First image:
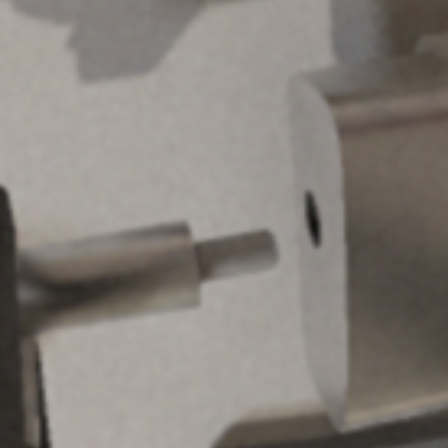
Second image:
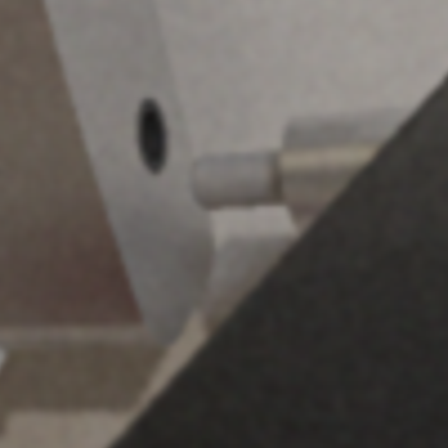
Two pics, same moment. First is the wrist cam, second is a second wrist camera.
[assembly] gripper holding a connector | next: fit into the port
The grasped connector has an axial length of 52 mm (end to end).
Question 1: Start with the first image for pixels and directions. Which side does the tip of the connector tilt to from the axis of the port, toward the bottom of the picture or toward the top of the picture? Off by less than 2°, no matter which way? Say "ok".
ok

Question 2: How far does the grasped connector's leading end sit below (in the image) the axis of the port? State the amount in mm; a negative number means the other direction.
2.9

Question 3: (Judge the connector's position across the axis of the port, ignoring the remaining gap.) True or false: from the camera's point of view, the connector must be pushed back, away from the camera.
True
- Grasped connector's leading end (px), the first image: [274, 248]
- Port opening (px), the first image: [312, 219]
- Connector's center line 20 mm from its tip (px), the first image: [123, 275]
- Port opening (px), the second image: [152, 135]
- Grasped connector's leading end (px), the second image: [197, 183]
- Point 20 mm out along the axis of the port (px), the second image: [328, 120]
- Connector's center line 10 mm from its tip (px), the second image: [291, 176]
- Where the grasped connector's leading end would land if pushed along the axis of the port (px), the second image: [126, 188]
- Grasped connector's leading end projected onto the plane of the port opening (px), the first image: [332, 237]

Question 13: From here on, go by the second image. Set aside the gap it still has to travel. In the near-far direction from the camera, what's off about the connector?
It's too near the camera.

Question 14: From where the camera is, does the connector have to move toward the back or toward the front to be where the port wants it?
back
